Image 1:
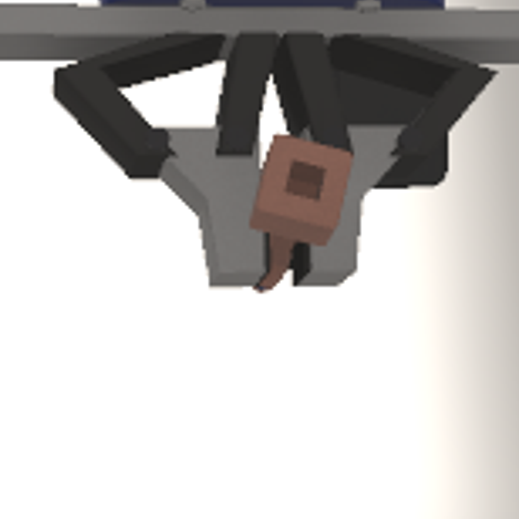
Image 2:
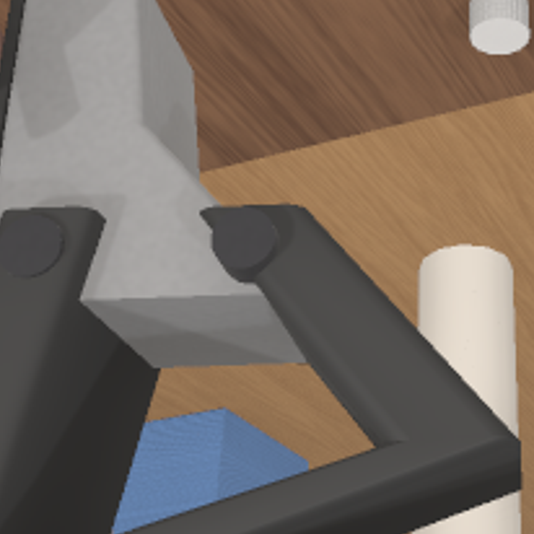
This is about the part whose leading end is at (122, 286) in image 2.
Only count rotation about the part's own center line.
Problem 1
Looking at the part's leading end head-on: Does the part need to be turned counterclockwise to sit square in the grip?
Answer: yes

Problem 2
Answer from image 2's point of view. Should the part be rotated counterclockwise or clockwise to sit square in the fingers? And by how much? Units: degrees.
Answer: 15.6 degrees clockwise

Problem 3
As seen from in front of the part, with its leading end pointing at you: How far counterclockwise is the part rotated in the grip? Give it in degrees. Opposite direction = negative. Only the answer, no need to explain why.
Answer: -15.6

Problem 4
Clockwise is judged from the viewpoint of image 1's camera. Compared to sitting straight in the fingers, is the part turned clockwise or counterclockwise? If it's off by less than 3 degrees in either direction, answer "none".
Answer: clockwise
